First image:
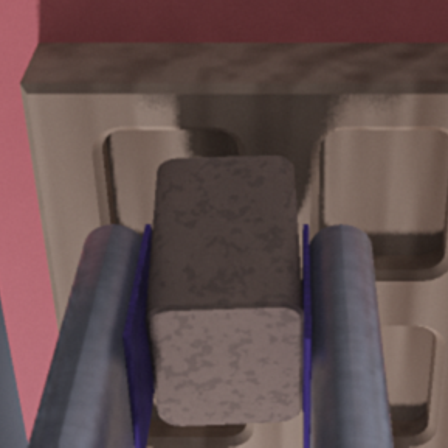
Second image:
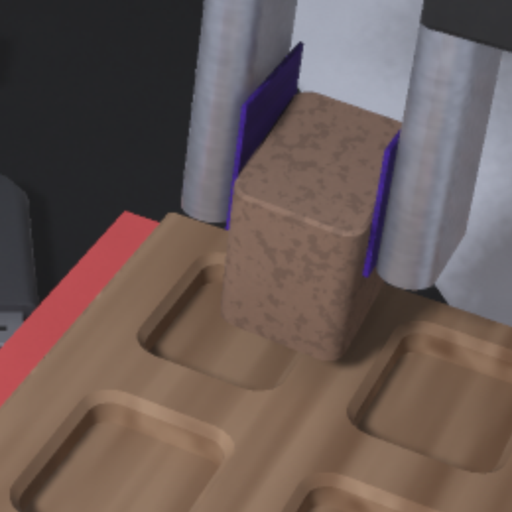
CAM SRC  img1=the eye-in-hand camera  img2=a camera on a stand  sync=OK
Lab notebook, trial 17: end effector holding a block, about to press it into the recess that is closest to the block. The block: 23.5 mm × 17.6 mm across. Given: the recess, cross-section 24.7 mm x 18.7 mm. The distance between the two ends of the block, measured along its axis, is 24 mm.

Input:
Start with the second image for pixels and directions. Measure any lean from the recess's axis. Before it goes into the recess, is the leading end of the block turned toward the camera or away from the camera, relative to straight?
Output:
away
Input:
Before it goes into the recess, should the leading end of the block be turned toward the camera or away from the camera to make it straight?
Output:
toward
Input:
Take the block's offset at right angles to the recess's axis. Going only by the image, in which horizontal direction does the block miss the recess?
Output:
Rightward
